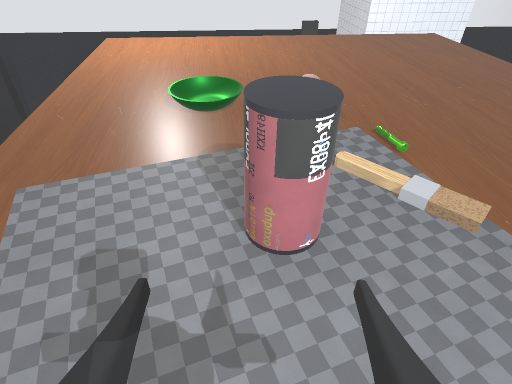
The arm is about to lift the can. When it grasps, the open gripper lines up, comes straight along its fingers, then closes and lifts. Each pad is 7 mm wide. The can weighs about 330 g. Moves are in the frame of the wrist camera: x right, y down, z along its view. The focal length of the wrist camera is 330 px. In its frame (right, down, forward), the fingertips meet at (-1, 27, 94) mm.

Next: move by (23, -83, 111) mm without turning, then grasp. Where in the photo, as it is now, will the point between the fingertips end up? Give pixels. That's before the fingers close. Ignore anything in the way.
(292, 100)

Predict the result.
A finger hits the can on the way in.

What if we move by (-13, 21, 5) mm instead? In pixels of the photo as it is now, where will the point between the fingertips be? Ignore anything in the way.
(207, 351)

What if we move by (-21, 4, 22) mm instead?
(194, 279)

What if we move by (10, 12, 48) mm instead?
(277, 281)

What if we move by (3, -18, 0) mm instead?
(263, 223)
